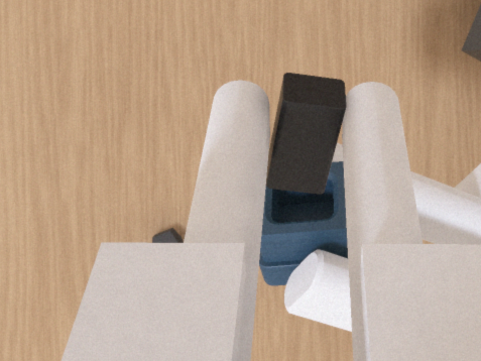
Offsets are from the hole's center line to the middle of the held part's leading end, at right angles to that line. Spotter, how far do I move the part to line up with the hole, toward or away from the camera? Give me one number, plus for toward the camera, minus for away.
-7.8 mm

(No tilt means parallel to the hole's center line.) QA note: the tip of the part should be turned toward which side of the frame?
Right

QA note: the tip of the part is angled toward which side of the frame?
Left

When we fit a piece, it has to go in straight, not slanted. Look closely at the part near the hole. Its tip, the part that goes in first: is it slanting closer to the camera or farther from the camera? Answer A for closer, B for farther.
A

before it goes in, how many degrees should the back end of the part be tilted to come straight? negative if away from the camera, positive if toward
+5°

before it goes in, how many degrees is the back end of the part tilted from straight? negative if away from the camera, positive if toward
-5°
